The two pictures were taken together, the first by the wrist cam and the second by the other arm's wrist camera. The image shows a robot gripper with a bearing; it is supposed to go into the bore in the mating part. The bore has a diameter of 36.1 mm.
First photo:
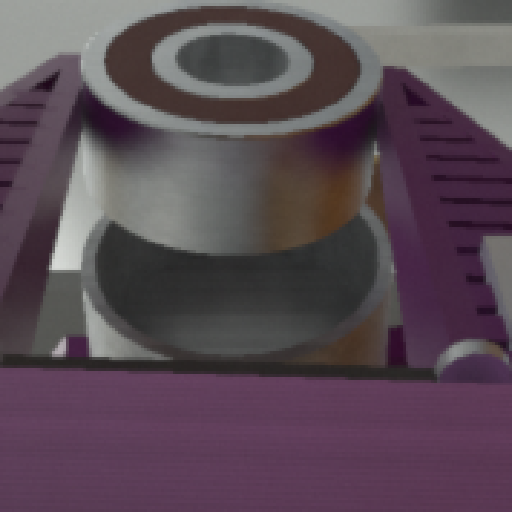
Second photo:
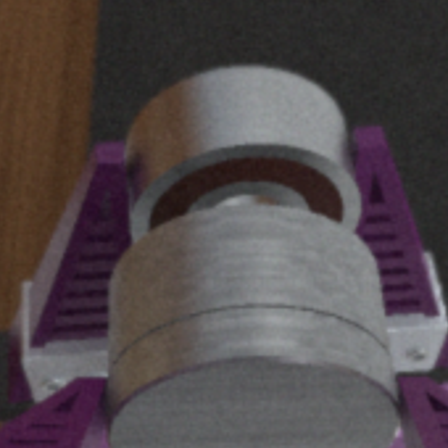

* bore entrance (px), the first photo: (237, 251)
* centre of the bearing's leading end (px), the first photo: (228, 166)
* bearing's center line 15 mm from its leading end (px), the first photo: (232, 59)
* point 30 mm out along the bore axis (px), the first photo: (231, 45)
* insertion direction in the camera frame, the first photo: [0.01, 0.86, 0.50]
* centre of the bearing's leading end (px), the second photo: (246, 223)
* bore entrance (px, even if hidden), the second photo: (244, 293)
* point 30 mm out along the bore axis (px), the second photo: (234, 145)
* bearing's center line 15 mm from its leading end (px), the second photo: (236, 148)
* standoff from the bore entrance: 0.0118 m
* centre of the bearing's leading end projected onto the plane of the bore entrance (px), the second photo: (251, 285)
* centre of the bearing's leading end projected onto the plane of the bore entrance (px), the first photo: (230, 241)
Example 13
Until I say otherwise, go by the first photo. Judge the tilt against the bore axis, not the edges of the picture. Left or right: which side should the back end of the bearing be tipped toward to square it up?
Left
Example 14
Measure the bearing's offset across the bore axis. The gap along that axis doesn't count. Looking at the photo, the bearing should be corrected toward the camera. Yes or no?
Yes
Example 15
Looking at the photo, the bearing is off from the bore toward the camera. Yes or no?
No
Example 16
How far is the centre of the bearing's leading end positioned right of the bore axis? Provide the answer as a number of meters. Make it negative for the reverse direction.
-0.0008
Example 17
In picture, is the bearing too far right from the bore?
No
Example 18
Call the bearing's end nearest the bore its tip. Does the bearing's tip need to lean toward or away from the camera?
It needs to lean away from the camera.
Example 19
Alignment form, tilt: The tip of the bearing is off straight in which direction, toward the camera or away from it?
The tip is off straight by 2° toward the camera.
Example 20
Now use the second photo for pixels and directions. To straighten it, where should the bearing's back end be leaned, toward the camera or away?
It should be leaned away from the camera.
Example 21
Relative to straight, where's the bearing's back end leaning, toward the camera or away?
It's leaning toward the camera.
